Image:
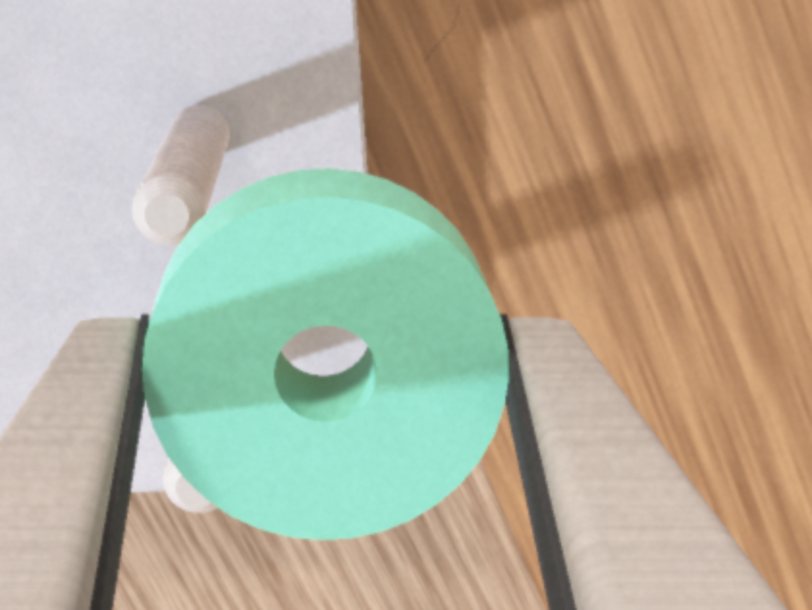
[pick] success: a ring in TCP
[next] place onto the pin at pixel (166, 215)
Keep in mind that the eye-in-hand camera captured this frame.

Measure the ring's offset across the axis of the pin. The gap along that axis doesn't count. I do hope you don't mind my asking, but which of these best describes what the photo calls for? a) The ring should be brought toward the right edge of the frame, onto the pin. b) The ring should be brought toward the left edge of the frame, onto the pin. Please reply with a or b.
b
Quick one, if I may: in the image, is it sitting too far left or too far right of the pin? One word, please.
right
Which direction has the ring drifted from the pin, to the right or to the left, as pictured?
It has drifted to the right.
